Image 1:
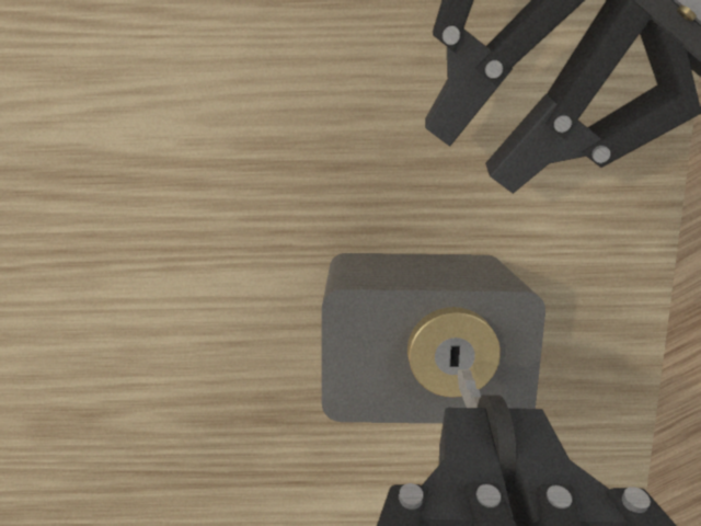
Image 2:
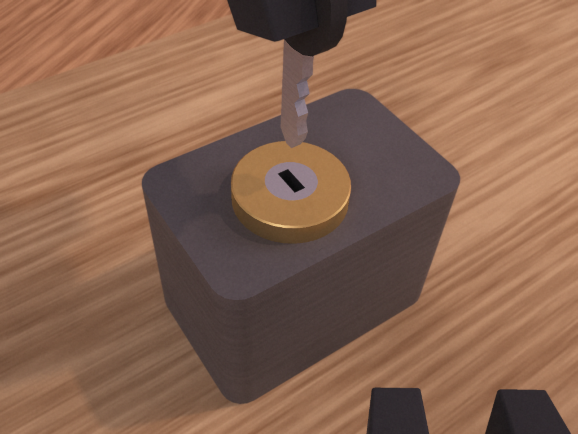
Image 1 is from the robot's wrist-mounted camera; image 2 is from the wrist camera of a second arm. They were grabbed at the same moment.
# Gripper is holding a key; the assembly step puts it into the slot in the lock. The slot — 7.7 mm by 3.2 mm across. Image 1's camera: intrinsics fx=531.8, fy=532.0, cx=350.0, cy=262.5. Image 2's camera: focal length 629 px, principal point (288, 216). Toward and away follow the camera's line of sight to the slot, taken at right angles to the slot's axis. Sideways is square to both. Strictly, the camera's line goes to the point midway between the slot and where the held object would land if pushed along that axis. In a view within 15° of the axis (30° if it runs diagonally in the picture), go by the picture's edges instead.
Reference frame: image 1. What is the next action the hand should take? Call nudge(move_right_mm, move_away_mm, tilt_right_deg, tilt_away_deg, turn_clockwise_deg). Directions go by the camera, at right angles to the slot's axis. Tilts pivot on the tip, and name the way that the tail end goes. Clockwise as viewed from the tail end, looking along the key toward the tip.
nudge(0.0, 0.0, 0, 0, 0)
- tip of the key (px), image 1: (462, 373)
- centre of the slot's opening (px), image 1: (454, 356)
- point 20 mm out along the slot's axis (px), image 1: (467, 384)
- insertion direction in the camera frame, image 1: [0.01, -0.24, 0.97]
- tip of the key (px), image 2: (293, 143)
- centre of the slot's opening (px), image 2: (291, 180)
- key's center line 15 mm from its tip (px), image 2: (296, 92)
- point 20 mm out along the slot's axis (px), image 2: (294, 118)
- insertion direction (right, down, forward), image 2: [-0.04, 0.65, 0.76]
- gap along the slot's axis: 12.5 mm
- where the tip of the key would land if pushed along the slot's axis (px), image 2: (291, 180)
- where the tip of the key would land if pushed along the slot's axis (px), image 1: (454, 356)
